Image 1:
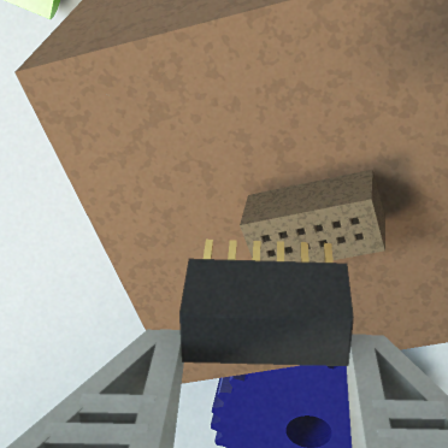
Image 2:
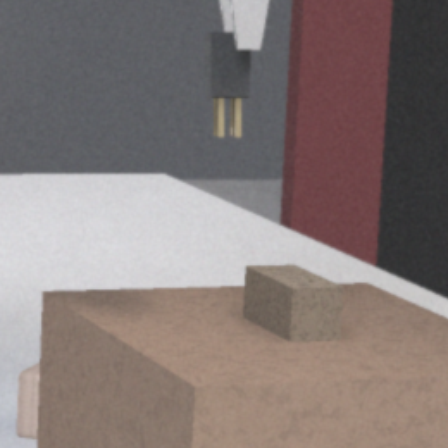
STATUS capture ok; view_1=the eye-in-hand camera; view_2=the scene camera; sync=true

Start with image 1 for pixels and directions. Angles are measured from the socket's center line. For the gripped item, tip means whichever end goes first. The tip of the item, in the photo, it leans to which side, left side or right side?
left
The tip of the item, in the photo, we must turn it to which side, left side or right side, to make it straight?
right
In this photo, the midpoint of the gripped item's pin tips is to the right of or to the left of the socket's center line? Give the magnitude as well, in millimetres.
7 mm left
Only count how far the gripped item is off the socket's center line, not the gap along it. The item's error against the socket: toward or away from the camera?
Toward
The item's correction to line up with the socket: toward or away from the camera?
Away
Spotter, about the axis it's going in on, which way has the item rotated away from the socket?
Clockwise
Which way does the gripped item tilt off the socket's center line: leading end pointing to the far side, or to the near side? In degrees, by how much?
3° to the far side
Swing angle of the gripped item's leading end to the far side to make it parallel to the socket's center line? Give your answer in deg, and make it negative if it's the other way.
-3
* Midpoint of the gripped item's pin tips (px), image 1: (268, 254)
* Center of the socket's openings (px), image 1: (312, 238)
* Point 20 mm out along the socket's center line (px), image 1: (303, 301)
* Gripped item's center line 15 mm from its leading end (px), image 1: (267, 313)
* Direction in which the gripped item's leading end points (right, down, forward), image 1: [-0.03, -0.59, 0.80]
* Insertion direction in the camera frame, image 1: [0.08, -0.62, 0.78]
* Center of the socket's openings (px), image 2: (293, 276)
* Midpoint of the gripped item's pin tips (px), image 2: (227, 135)
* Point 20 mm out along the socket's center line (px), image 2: (298, 182)
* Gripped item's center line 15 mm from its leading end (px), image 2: (227, 63)
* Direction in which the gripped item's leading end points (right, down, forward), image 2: [0.00, 1.00, 0.08]
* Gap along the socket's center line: 30 mm
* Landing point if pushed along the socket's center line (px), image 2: (219, 277)
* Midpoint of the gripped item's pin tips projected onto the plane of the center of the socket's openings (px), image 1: (288, 160)
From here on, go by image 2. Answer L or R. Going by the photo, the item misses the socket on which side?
L
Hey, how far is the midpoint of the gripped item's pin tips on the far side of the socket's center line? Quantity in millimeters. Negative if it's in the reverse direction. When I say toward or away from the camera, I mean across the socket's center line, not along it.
-6
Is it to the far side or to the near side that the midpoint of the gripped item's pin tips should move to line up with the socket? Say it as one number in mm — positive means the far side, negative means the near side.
6
